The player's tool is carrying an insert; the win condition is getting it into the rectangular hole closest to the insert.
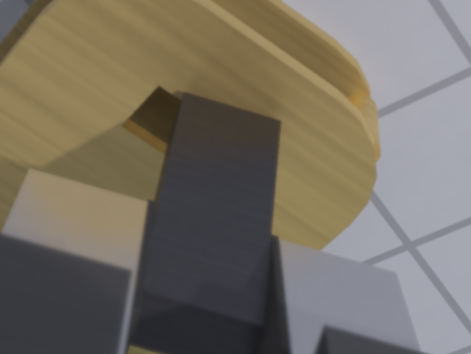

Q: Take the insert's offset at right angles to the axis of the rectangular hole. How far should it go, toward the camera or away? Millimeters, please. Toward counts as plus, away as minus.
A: -2.8 mm
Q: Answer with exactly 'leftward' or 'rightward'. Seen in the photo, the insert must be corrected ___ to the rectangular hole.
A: leftward
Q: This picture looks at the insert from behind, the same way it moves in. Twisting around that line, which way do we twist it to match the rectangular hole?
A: Clockwise.
